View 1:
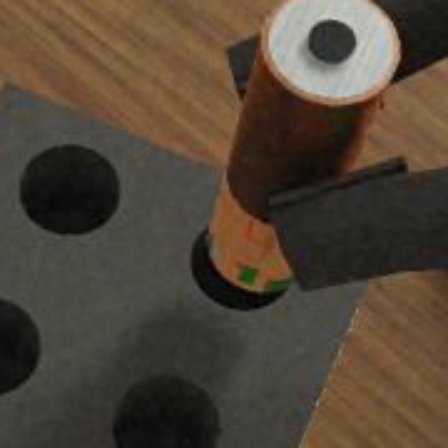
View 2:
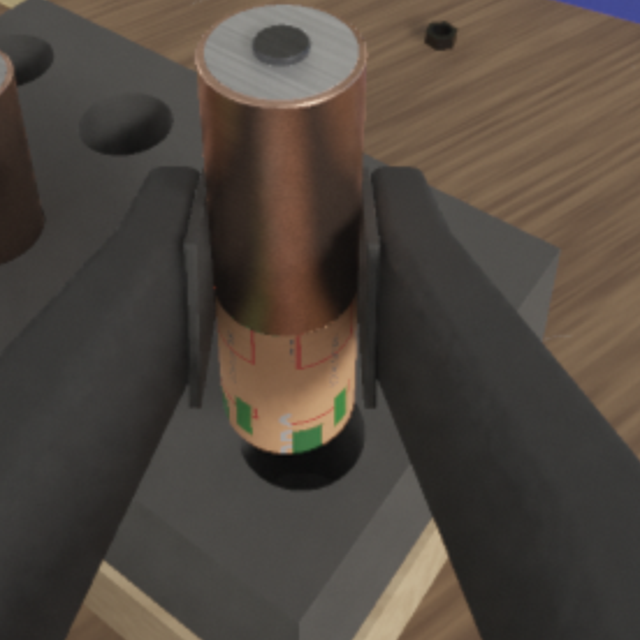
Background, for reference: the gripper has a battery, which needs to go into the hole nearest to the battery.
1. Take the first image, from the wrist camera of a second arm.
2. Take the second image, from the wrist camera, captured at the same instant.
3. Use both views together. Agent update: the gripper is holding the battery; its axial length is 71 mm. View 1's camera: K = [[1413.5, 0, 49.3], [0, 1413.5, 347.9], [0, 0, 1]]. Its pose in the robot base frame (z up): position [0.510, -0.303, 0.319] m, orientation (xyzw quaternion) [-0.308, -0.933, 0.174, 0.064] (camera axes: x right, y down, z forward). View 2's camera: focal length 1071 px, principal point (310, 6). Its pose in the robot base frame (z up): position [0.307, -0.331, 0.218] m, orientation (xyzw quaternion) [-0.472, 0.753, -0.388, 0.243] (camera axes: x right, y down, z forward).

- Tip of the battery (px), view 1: (260, 244)
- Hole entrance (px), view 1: (242, 262)
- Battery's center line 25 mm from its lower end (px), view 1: (281, 184)
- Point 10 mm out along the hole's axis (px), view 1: (249, 241)
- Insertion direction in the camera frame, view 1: [-0.01, 0.36, 0.93]
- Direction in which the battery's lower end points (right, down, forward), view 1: [-0.01, 0.36, 0.93]
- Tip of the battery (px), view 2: (288, 394)
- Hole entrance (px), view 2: (301, 431)
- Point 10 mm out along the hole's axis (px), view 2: (301, 395)
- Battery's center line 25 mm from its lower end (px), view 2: (286, 291)
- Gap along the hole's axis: 12 mm
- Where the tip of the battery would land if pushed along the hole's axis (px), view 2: (289, 439)
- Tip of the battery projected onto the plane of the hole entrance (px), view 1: (251, 270)
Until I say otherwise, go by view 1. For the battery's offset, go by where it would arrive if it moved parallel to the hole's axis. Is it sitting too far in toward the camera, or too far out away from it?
Too far in toward the camera
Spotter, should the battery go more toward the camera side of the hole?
No
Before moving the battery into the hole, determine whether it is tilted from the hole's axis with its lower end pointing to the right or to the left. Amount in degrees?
0 degrees
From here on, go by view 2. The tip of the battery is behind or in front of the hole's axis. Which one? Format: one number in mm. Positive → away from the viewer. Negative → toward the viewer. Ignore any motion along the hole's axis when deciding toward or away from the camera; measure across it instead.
-1
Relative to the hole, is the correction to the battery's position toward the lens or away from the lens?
Away from the lens
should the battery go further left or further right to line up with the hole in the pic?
further right
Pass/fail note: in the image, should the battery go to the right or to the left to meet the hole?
To the right
